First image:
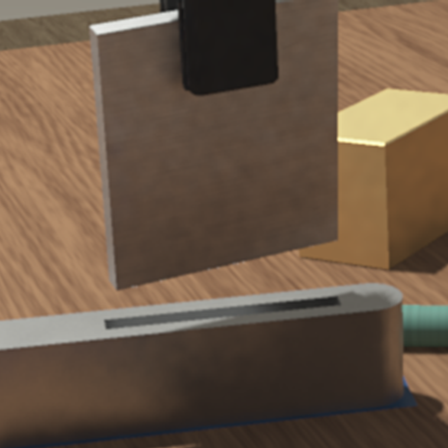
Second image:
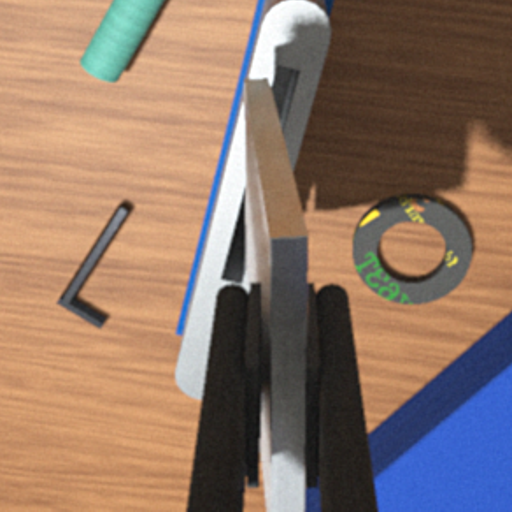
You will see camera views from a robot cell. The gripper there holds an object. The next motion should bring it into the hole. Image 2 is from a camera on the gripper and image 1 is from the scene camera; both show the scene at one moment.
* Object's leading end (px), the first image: [225, 260]

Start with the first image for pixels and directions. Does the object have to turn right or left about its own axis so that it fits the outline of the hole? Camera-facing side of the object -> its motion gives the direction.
Left

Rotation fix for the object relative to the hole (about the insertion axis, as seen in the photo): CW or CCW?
CW
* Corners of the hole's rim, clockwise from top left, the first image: [103, 319], [337, 295], [341, 305], [105, 329]
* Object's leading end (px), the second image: [257, 200]
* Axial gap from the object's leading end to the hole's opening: 15.0 mm

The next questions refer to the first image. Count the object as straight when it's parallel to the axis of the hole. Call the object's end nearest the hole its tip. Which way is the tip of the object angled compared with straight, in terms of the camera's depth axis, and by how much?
Away from the camera, 6°

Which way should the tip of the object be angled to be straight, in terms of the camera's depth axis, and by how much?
Toward the camera, 6°
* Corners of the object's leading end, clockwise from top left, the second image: [243, 78], [268, 77], [269, 309], [247, 310]
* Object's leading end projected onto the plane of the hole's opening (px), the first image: [228, 311]

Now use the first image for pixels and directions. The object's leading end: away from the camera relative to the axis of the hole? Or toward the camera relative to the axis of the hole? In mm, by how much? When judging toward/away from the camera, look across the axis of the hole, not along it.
0.4 mm away
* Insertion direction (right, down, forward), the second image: [0.00, -0.32, 0.95]
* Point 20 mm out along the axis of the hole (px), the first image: [219, 244]
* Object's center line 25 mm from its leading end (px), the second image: [265, 255]
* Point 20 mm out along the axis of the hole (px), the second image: [256, 216]
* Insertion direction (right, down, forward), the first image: [0.03, 0.89, 0.45]
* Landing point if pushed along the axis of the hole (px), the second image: [258, 174]
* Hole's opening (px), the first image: [223, 312]
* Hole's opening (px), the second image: [258, 180]
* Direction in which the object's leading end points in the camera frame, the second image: [-0.10, -0.34, 0.94]
